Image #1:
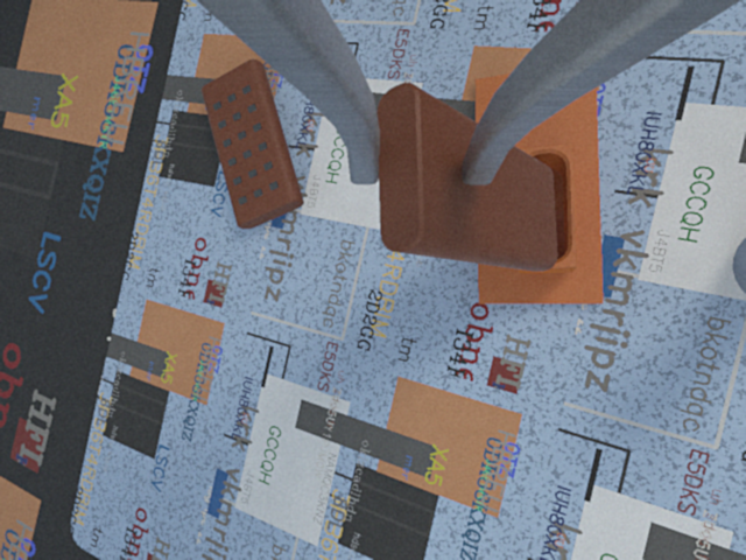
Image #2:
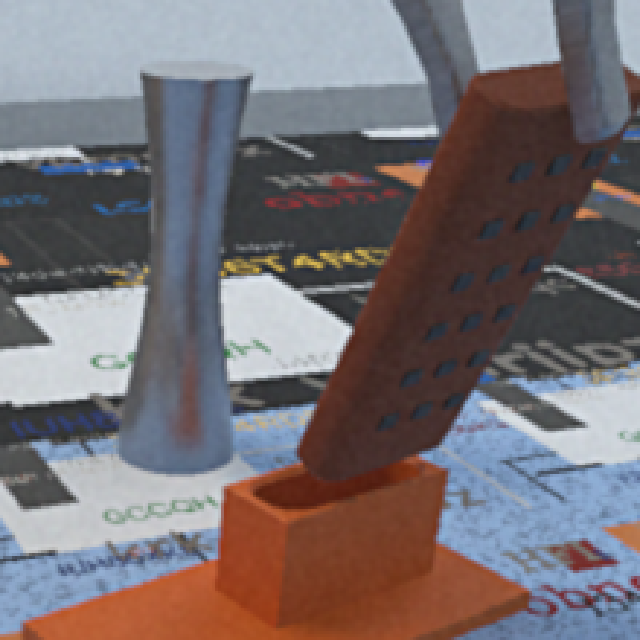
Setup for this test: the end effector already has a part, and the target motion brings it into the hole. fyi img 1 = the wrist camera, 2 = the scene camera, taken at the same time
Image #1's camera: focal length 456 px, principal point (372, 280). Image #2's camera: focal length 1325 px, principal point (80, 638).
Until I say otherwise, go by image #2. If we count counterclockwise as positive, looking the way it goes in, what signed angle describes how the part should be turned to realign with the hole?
-2°
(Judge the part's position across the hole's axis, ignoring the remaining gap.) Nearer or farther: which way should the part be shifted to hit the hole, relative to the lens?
Nearer
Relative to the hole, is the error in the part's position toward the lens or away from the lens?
Away from the lens
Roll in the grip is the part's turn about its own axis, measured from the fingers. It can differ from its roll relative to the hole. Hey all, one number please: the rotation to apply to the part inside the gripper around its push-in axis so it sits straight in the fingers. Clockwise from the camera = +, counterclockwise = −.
2°
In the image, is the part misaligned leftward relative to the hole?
No
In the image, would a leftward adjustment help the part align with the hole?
Yes
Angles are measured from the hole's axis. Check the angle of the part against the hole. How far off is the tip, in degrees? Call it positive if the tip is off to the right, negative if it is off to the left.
-16°
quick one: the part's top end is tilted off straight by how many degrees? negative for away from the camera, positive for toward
+15°
